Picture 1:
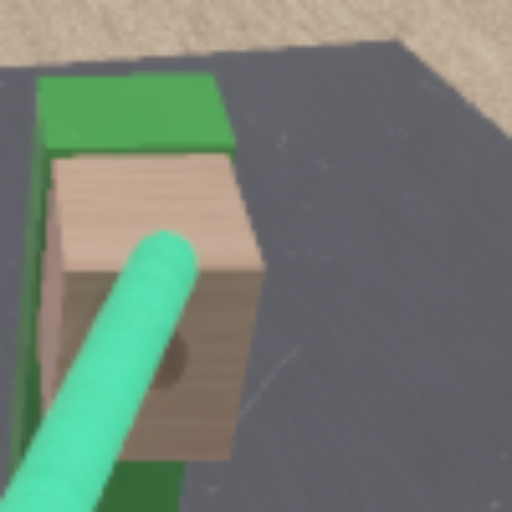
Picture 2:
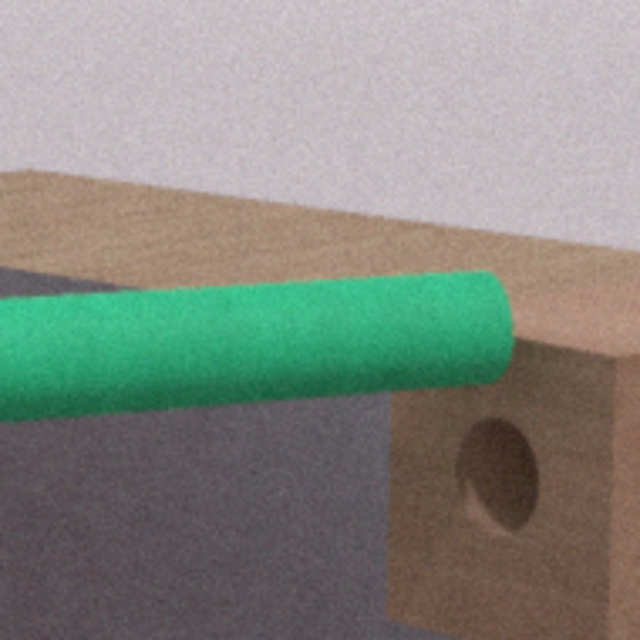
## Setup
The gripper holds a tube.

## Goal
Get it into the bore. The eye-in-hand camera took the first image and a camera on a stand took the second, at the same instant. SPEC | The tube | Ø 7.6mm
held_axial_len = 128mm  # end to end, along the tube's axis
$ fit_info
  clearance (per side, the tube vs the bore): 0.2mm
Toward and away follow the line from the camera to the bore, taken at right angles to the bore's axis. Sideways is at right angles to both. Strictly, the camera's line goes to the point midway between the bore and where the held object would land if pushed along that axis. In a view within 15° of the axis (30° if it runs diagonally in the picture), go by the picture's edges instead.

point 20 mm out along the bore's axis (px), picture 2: [265, 518]
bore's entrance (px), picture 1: [151, 360]

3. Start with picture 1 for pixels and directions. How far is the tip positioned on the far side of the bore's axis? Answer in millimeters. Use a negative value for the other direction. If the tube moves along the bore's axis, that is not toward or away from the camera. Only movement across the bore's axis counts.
-9.8

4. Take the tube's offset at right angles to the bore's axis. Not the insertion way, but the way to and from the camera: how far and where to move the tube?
9.8 mm farther from the camera
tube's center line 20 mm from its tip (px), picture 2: [206, 346]
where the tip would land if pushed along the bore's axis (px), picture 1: [161, 265]
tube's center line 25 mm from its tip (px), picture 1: [116, 363]

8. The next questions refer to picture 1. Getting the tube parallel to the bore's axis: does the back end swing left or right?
right

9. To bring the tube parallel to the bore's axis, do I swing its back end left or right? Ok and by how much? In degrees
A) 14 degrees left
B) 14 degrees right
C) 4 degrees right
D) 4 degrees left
B
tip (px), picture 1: [162, 269]
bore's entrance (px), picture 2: [497, 476]
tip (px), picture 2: [485, 327]
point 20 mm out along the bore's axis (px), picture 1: [166, 440]

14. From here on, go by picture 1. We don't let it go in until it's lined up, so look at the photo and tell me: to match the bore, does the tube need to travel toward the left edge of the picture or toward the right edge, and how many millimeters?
Toward the left edge, 3.0 mm

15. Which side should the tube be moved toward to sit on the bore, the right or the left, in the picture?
left
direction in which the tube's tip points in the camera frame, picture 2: [0.80, -0.03, 0.59]
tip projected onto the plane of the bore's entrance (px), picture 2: [498, 325]

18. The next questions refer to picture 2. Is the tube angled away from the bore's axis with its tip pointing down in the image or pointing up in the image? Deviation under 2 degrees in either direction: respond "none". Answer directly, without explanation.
down

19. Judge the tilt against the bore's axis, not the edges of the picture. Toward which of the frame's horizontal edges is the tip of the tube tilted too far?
Toward the bottom edge

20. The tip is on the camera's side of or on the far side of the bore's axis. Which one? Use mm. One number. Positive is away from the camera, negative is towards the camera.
-2.3

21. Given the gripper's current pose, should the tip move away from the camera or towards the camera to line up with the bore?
away
